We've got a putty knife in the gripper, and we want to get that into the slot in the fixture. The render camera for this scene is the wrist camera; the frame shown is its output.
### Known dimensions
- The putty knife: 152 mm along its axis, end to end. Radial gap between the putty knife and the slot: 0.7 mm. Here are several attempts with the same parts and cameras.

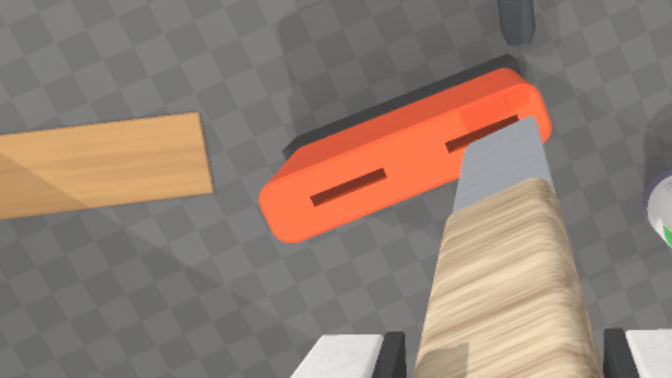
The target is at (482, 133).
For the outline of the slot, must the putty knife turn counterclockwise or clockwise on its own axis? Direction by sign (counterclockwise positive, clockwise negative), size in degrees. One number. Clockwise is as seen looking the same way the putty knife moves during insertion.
-5

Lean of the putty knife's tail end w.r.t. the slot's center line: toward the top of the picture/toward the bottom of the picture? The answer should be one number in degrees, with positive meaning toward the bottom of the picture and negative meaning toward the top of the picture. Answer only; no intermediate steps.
2

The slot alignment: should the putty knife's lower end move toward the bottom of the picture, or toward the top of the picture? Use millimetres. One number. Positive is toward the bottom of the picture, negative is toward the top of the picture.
1.7
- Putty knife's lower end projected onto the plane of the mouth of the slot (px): (499, 128)

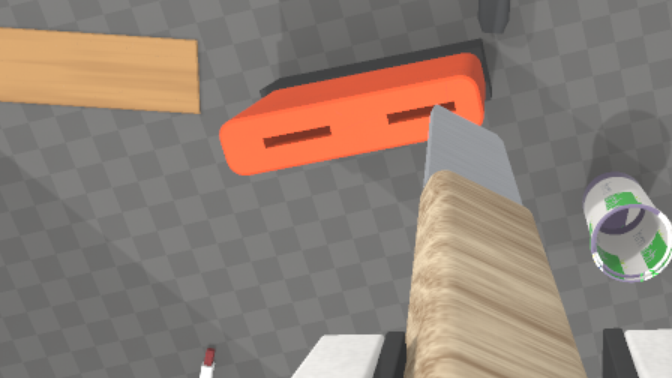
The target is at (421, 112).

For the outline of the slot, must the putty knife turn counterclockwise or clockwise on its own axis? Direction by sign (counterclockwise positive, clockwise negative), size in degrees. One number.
40

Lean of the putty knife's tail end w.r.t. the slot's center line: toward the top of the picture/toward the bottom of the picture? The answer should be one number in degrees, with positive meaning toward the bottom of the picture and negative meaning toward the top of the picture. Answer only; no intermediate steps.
-1

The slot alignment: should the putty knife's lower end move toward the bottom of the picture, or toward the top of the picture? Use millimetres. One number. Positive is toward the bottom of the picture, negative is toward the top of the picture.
5.1
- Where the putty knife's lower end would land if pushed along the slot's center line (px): (469, 98)

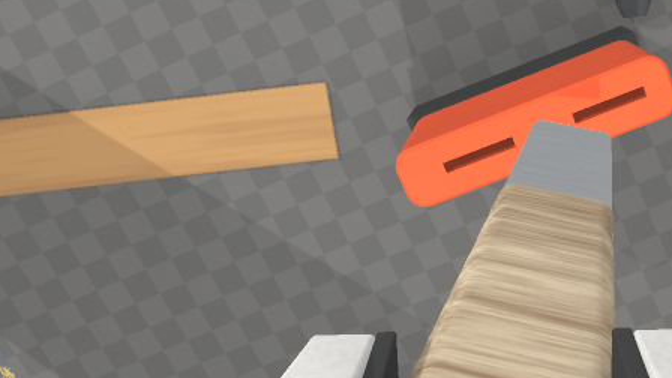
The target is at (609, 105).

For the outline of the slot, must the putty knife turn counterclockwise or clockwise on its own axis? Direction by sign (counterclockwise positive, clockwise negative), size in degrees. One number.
31

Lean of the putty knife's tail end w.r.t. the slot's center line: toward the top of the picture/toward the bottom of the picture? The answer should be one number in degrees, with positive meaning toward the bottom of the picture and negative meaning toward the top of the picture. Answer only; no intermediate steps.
1

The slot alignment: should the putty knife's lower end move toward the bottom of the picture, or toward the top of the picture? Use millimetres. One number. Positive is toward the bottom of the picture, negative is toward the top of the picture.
-4.6
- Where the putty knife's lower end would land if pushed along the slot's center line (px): (569, 119)

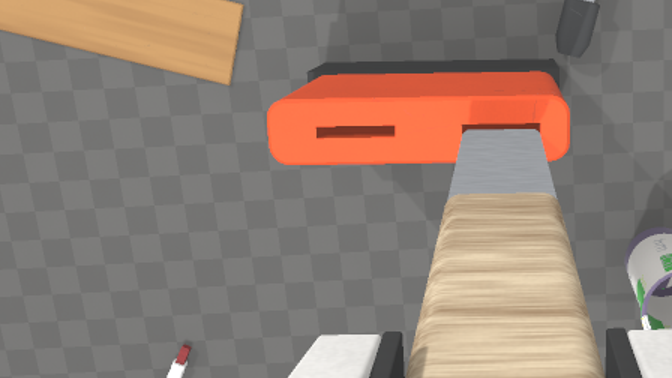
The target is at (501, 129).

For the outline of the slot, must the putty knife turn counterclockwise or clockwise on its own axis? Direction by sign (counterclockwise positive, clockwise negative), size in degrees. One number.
0

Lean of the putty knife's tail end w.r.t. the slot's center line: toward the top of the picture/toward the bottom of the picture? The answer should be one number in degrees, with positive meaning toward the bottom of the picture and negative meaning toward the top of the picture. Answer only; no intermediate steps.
0

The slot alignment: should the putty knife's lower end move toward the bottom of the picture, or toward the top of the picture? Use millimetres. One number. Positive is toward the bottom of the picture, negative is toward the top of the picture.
0.0
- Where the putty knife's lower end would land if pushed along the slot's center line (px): (501, 129)

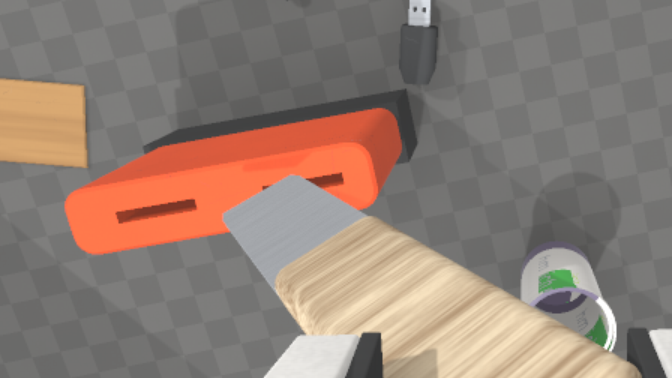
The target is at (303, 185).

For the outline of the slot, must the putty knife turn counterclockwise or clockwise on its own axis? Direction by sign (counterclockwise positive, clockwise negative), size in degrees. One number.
-15

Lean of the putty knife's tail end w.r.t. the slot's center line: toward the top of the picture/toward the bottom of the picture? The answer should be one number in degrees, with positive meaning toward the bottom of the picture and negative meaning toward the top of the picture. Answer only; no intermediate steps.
-6

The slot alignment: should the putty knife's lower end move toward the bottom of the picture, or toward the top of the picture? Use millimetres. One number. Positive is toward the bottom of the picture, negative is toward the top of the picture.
-0.1
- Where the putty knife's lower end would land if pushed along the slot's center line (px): (268, 185)

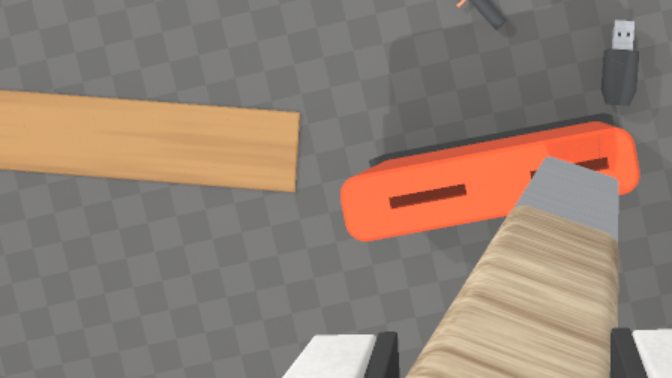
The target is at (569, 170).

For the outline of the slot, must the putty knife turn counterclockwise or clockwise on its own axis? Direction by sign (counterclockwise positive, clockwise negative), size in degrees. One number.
28

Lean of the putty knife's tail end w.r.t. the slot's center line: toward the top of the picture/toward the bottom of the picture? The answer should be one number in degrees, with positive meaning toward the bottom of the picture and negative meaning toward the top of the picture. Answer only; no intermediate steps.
5

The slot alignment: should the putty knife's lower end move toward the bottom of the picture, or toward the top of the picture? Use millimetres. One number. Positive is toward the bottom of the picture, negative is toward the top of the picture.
0.8
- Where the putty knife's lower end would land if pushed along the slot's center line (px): (581, 167)

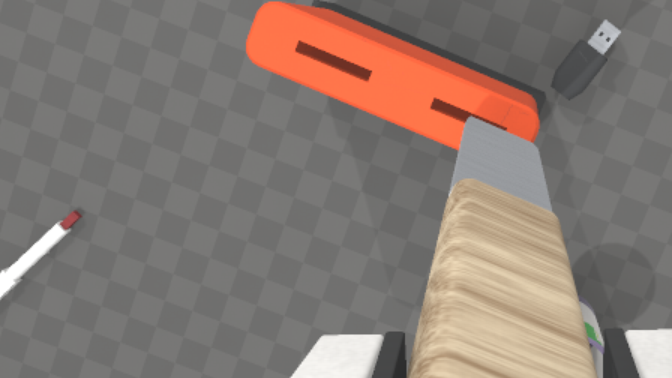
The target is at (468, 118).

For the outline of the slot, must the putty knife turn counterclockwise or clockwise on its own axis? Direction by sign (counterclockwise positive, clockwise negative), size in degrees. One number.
1

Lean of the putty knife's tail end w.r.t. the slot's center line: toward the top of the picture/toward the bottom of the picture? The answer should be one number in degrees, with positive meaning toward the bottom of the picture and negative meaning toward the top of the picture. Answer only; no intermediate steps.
5

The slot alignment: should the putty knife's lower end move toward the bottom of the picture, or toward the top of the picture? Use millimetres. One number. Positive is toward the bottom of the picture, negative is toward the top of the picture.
-3.8
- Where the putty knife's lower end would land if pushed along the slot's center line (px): (501, 130)

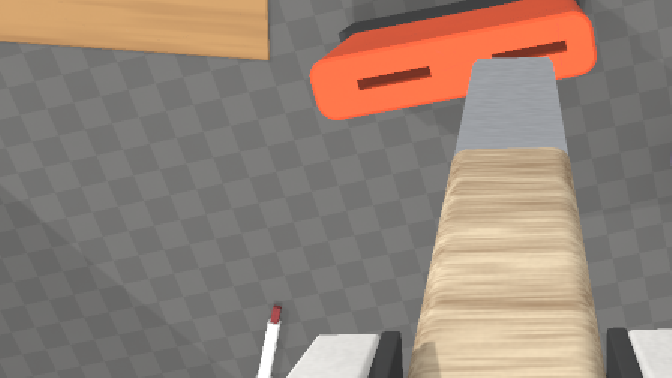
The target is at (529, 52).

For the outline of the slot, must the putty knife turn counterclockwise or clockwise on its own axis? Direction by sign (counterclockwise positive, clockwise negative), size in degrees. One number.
9

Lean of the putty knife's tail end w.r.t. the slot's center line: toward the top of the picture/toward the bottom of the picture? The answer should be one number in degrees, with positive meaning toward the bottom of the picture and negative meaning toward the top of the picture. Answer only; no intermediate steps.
5

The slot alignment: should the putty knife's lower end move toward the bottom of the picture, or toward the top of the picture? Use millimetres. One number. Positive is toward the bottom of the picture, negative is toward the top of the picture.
1.5
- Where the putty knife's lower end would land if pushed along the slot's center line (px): (512, 47)
